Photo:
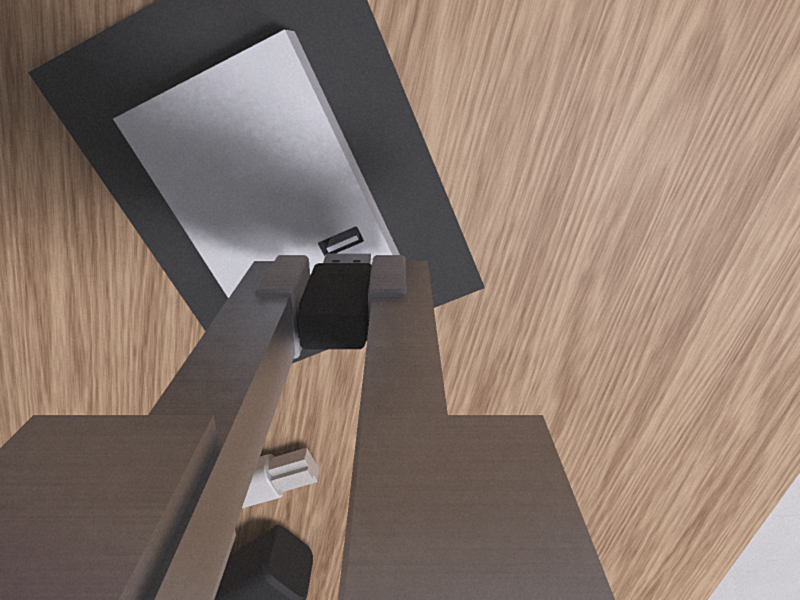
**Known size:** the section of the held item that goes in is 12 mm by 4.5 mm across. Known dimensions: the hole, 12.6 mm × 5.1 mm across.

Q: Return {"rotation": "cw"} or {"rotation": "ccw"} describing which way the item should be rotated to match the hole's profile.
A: {"rotation": "ccw"}

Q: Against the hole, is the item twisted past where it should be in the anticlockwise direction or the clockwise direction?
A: clockwise

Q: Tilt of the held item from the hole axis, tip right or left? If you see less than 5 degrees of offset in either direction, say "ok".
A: ok
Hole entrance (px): (340,242)
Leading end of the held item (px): (348,261)
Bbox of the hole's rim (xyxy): [317, 225, 364, 258]
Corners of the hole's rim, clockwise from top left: (317,242), (356,225), (364,241), (325,258)
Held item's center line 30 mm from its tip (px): (336,312)
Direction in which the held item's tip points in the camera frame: [0.00, -0.43, 0.90]
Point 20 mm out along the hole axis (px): (332,268)
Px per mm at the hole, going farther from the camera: 3.3
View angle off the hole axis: 20 degrees
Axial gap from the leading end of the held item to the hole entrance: 12.2 mm
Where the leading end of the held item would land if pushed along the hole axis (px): (352,245)
